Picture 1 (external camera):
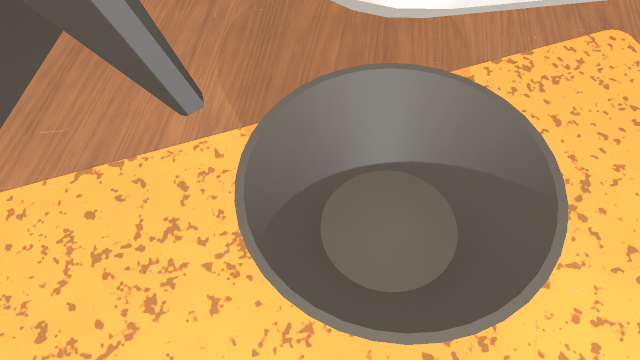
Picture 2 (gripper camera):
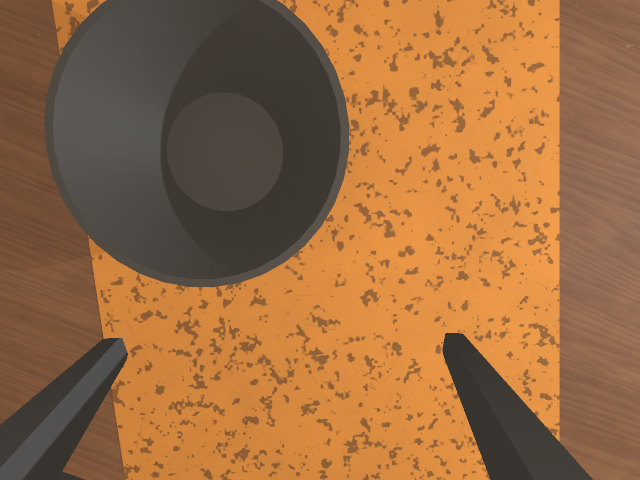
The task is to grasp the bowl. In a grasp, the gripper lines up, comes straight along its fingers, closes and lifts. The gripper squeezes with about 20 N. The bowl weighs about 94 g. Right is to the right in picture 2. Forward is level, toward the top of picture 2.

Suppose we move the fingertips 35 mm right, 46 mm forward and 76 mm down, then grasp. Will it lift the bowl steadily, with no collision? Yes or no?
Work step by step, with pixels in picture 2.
Open fingertips: (291, 180) and (464, 177)
Their height above the table: 25 mm
Way in: clear.
The fingers overlap it by 21 mm from their tips.
Width at the pads: 18 mm
Once gripped, the pads press on it about 30° from head-on.
Weight: about 94 g
Center of mass: (216, 148)
That's more twist than the pads can resist.
Answer: No

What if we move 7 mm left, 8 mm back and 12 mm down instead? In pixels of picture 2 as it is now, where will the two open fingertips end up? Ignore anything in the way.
(125, 355) and (401, 351)

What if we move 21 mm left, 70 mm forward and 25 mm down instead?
(87, 87) and (351, 82)
